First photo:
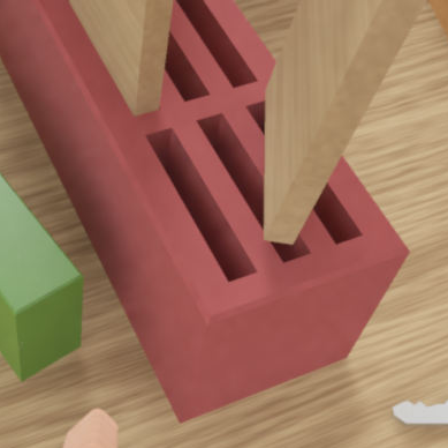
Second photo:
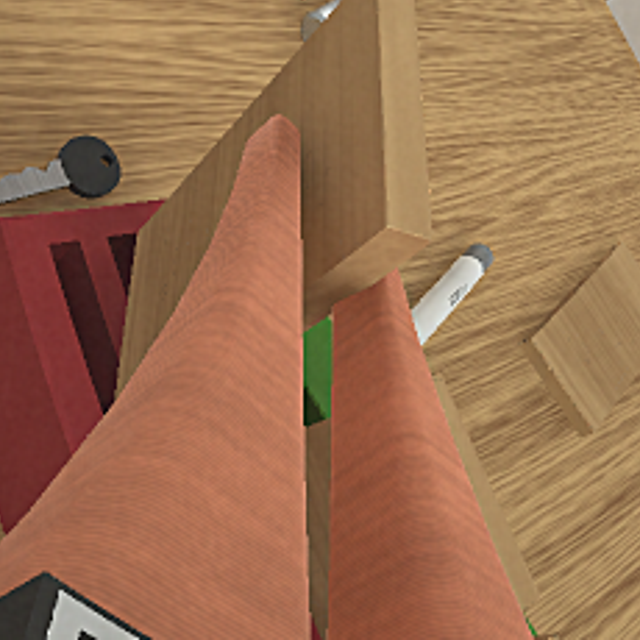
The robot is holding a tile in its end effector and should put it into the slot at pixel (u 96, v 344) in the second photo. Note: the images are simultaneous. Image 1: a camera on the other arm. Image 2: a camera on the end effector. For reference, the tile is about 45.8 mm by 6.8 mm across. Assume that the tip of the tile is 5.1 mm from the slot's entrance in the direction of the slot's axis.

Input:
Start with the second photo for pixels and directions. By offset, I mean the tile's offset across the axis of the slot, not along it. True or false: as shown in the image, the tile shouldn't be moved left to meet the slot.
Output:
False
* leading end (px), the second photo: (139, 331)
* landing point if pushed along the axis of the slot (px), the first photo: (273, 176)
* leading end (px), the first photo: (278, 163)

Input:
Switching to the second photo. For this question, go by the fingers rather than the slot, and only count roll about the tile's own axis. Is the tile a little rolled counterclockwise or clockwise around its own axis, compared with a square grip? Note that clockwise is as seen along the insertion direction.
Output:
counterclockwise
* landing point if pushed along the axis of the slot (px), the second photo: (129, 337)

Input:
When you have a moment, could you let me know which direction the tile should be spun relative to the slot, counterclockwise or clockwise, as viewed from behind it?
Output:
Counterclockwise
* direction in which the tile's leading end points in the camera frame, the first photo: [-0.14, 0.50, 0.85]
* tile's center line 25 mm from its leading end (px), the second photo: (188, 287)
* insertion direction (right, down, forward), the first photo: [-0.07, 0.53, 0.84]
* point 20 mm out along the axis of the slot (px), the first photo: (321, 112)

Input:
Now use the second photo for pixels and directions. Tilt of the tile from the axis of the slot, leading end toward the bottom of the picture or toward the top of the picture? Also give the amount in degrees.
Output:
1.6° down

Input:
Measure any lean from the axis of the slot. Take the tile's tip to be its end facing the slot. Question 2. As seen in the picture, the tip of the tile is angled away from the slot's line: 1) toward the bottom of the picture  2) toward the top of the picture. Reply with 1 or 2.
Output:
1
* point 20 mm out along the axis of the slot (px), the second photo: (137, 316)

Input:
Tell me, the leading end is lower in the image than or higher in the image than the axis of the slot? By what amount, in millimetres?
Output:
3.6 mm higher

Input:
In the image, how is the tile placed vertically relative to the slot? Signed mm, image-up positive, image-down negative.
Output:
+3.6 mm
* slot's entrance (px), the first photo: (301, 167)
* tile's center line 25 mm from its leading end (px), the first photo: (310, 93)

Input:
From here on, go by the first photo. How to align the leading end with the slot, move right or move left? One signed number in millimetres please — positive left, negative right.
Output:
-5.7

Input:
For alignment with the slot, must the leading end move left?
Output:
no
